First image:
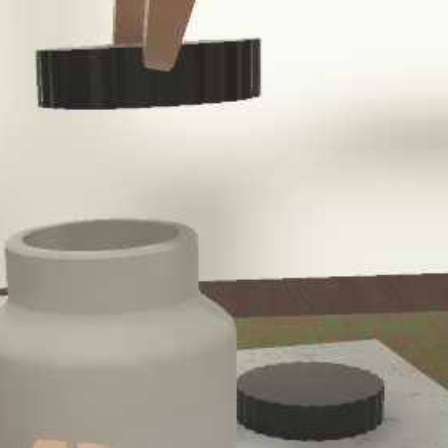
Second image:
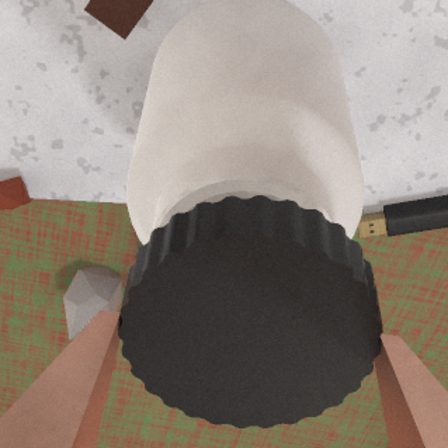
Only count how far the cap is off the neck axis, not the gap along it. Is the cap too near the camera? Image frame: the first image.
No
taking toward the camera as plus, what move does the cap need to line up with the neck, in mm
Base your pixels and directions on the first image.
+1.1 mm
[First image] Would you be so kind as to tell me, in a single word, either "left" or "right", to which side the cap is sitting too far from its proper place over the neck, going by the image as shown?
right
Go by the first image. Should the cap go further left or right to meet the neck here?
left
